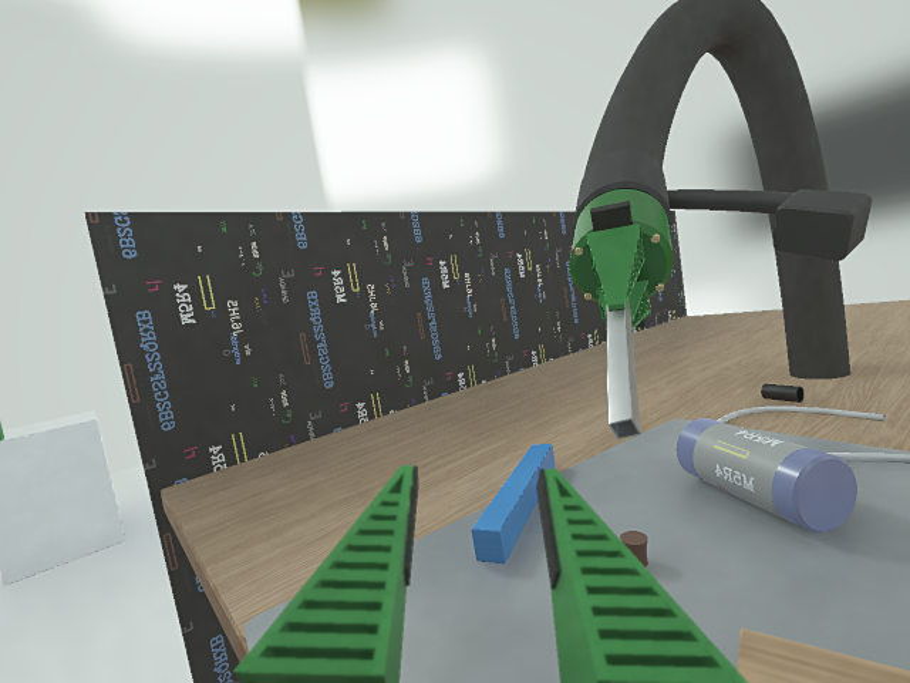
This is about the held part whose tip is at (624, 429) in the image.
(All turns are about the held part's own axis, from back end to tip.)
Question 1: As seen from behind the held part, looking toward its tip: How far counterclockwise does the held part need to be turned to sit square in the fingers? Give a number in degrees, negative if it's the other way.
15
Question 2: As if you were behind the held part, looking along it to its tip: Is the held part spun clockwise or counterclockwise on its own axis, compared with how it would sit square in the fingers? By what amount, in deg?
15° clockwise
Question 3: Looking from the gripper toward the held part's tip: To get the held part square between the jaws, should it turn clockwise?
No
